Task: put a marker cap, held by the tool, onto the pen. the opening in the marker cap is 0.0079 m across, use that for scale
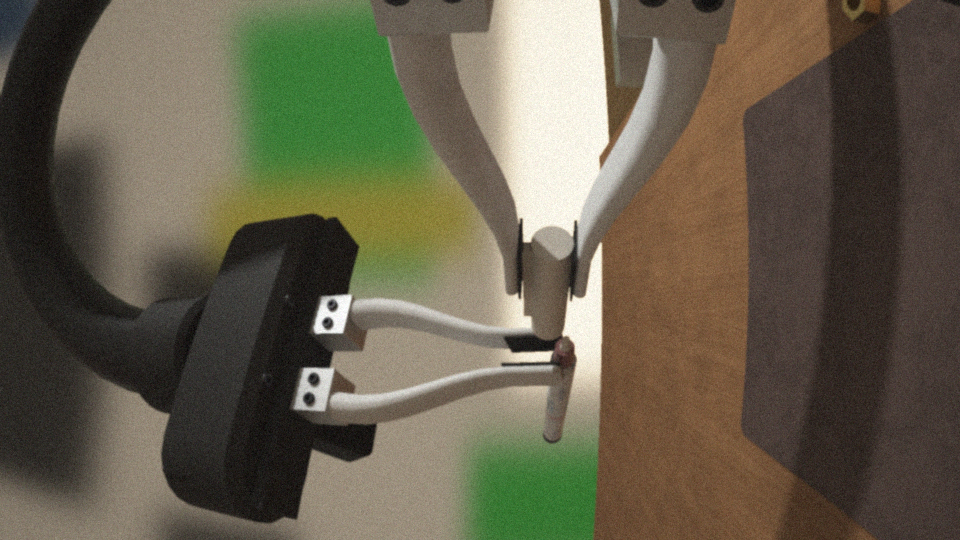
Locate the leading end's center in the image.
(547, 325)
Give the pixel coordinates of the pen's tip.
(566, 338)
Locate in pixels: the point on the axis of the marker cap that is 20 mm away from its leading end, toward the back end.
(549, 293)
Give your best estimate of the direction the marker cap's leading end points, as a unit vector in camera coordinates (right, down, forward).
[0.08, 0.55, 0.83]
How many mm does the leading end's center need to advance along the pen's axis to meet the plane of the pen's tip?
3 mm
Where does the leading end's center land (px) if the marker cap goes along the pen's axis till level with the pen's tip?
(547, 329)
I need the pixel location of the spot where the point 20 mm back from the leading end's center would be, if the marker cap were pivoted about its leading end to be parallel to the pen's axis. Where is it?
(549, 293)
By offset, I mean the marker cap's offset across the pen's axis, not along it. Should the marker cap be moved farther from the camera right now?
No
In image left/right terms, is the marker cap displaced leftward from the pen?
Yes
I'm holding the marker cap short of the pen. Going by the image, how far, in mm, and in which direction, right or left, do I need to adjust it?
6 mm, right
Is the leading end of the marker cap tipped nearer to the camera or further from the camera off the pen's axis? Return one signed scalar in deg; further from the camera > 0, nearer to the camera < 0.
0
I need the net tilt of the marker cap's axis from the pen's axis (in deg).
0
